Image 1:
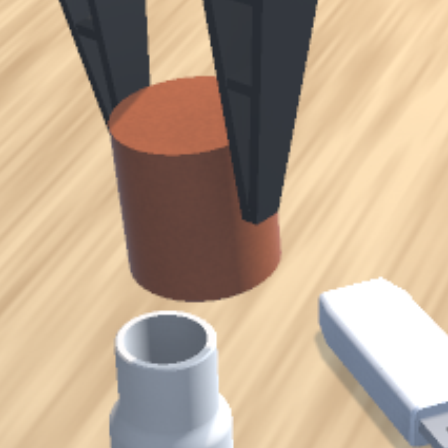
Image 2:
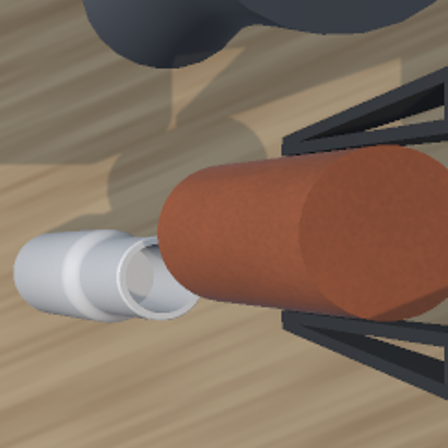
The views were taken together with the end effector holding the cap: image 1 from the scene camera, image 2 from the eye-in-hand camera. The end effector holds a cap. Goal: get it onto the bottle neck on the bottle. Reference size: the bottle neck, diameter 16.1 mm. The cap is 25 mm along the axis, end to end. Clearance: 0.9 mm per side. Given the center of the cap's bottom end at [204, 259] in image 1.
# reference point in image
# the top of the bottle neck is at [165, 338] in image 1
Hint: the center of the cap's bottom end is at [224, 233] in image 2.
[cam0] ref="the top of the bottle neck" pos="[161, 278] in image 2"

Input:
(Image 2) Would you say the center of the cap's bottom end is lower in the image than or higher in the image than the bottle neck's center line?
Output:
Higher
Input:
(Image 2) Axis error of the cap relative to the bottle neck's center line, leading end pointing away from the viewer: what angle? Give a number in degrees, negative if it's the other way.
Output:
-3
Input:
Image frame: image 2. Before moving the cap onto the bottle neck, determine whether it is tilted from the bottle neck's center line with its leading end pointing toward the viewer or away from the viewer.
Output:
Toward
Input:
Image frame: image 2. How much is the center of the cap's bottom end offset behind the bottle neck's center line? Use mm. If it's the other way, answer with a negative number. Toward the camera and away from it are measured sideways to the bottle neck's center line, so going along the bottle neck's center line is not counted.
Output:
-1.7
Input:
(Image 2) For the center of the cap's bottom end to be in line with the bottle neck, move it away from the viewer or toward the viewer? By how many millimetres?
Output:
Away, 1.7 mm
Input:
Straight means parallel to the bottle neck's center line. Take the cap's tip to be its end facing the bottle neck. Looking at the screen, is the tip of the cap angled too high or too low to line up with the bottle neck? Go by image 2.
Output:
Too high
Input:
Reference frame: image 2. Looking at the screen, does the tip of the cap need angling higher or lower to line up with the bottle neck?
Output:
Lower
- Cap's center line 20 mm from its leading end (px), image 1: [191, 142]
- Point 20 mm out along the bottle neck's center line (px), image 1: [158, 231]
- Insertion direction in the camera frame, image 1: [0.12, 0.84, 0.53]
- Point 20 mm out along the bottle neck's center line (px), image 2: [248, 282]
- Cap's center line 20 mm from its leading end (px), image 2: [349, 233]
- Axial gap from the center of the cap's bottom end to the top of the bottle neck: 17.7 mm
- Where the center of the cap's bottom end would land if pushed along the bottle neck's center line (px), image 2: [151, 236]
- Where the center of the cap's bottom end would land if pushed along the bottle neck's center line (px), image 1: [209, 355]
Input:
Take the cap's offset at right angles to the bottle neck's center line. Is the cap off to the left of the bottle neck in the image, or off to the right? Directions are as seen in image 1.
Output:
It's off to the right.
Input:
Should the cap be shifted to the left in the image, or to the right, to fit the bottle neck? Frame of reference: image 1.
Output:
It should be shifted to the left.
